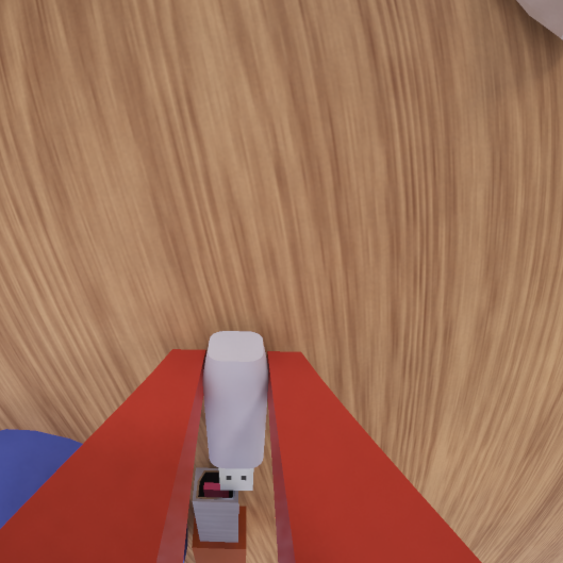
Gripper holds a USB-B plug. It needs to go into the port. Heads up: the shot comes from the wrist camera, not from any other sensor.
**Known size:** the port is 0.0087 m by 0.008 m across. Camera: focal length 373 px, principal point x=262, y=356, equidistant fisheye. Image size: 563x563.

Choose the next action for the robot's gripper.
Shift the USB-B plug 5.3 mm to the left. Then guide it straight in.
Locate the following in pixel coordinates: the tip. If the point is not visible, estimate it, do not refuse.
x=236, y=479
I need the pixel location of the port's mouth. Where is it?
x=216, y=484
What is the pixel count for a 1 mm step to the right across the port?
3.9
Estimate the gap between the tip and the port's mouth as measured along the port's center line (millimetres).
1.7
